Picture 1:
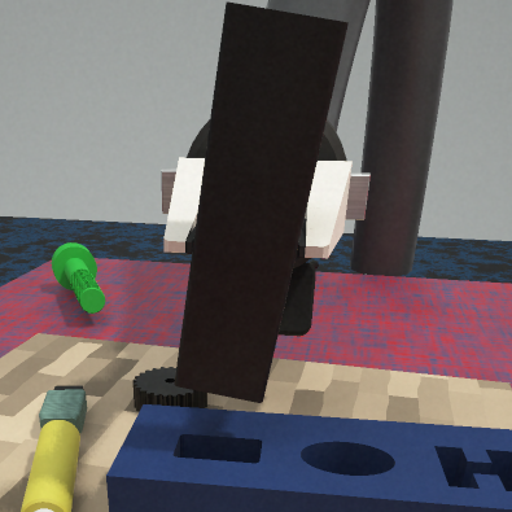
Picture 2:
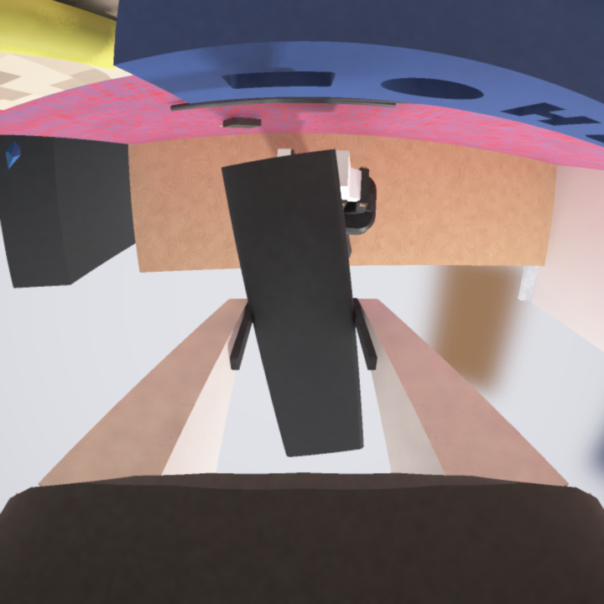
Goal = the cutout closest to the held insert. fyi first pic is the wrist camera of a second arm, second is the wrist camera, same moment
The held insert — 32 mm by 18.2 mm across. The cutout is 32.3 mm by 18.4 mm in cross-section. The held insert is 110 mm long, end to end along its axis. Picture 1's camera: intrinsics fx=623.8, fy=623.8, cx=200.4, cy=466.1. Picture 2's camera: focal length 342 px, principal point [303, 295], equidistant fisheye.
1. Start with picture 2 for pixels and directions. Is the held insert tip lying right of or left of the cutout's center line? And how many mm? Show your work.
Tip at [279, 157], cutout at [279, 79]
Gap along the axis ≈ 24.9 mm
Pushed straight in, it lands at [279, 77]
Its miss has a component of 0.7 px left
Scale that way ≈ 3.37 px/mm
Offset = 0.7 / 3.37 = 0.2 mm
Final answer: left, 0.2 mm

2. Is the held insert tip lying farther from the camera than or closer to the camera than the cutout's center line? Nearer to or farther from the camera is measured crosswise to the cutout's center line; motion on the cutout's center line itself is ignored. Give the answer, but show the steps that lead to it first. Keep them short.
Picture 2: tip at [279, 157], cutout at [279, 79]
Picture 1: tip at [220, 384], cutout at [218, 448]
Let g be the gap along the axis, d the offset away from picture 2's camera, and s the offset to the right in picture 2
s ≈ -0.2 mm
In picture 2 it looks 23.2 mm out along the axis: 0.97 g + 0.26 d = 23.2
In picture 1 it looks 23.2 mm out along the axis: 0.87 g - 0.48 d - 0.09 s = 23.2
Solving: g = 24.8 mm, d = -3.3 mm
Final answer: closer

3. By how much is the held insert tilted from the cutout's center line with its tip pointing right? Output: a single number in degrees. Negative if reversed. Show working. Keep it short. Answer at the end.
Tip at [279, 157]
50 mm back along its center line: [303, 311]
If it were straight, that would be at [281, 314]
The difference has a component of 21.8 px right
At about 3.02 px/mm, that's 21.8 / 3.02 = 7.2 mm
Its rear end leans asin(7.2 / 50) = 8° that way, so its tip points left
Final answer: -8

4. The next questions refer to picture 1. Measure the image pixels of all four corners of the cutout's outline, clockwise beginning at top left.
[180, 433], [262, 439], [259, 463], [172, 456]

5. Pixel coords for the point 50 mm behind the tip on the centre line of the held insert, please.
[246, 243]

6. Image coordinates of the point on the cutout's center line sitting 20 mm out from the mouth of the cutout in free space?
[219, 399]

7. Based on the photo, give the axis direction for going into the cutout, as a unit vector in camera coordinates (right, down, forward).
[-0.01, 0.86, 0.52]

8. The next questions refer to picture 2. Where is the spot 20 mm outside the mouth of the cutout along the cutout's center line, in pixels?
[279, 142]

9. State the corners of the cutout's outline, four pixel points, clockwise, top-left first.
[220, 75], [336, 72], [331, 86], [233, 89]

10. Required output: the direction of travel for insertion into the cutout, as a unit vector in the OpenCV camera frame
[0.00, -0.93, -0.36]

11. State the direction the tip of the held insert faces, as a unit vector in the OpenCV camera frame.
[-0.14, -0.92, -0.37]

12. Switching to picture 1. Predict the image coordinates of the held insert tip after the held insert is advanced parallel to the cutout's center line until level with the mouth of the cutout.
[219, 444]

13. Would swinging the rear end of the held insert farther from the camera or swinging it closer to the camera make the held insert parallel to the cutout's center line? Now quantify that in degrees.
farther, 2°
